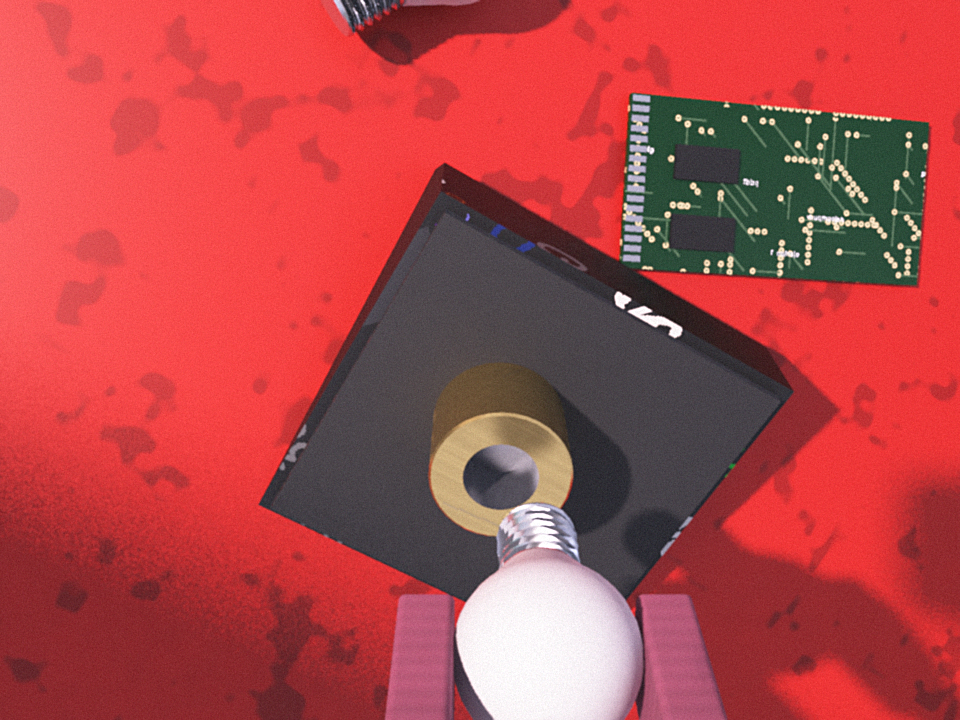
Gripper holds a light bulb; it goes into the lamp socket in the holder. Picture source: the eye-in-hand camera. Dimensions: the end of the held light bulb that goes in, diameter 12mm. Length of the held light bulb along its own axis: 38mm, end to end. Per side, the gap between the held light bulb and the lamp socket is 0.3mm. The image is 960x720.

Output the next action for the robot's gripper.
Move the light bulb 5.0 mm to the left. Then slide it straight in.
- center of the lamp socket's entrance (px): (500, 477)
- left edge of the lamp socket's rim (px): (462, 480)
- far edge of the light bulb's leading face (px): (537, 564)
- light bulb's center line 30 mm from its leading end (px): (548, 674)
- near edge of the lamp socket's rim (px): (498, 444)
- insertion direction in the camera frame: [0.00, -0.42, 0.91]
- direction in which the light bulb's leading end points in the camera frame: [0.00, -0.42, 0.91]
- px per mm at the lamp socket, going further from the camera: 5.2
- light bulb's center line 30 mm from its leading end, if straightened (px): (548, 674)
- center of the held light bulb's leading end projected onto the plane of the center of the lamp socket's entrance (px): (531, 476)
